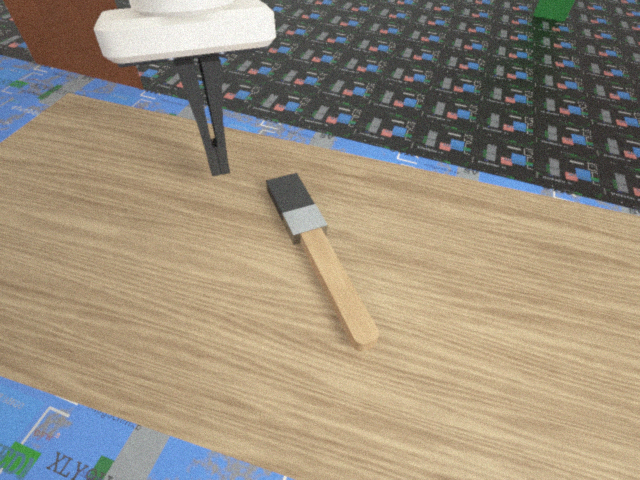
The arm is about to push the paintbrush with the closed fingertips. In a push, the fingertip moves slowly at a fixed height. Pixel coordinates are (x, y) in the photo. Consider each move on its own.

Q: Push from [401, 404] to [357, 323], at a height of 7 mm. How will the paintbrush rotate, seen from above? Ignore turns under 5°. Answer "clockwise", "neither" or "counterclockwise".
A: neither

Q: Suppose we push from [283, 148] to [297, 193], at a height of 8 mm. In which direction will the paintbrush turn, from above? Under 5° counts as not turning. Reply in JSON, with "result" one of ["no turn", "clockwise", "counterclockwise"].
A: {"result": "no turn"}

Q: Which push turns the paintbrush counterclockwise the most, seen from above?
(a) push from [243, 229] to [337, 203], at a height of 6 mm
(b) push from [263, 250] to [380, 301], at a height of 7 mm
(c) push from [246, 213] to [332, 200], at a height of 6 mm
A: (b)

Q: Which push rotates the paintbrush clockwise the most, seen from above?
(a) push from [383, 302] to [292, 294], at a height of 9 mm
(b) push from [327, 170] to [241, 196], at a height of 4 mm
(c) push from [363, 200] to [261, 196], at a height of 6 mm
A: (a)
